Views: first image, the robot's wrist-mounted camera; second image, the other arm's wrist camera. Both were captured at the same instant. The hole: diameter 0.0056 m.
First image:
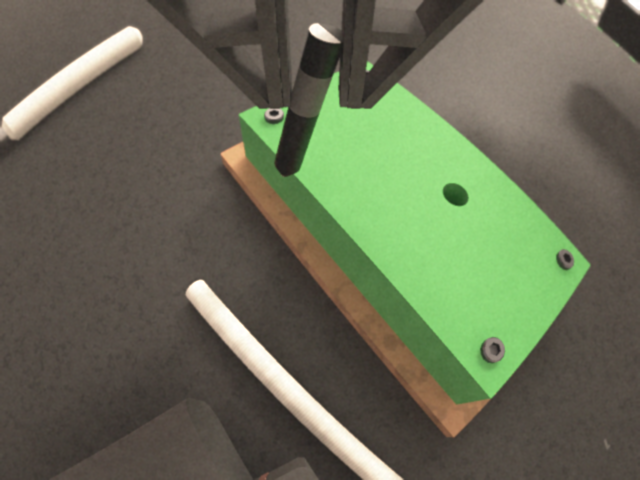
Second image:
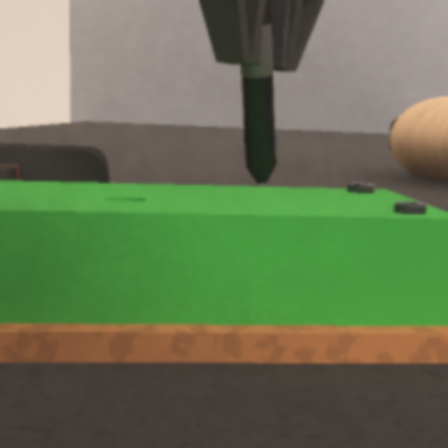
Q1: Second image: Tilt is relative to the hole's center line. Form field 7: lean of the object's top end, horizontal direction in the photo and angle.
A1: Left, 5°
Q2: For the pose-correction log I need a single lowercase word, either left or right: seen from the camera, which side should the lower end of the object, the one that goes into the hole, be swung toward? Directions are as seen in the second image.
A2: left
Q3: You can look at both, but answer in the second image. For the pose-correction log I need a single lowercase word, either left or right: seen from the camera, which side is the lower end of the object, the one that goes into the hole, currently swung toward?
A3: right
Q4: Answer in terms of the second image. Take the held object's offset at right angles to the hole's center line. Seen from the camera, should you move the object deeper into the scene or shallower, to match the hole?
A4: Shallower
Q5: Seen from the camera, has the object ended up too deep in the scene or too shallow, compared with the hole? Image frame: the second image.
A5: Too deep
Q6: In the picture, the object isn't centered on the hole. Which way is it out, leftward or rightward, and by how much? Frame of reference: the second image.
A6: Rightward, 19.5 mm
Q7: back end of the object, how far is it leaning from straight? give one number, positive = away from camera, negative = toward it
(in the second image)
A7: -10°
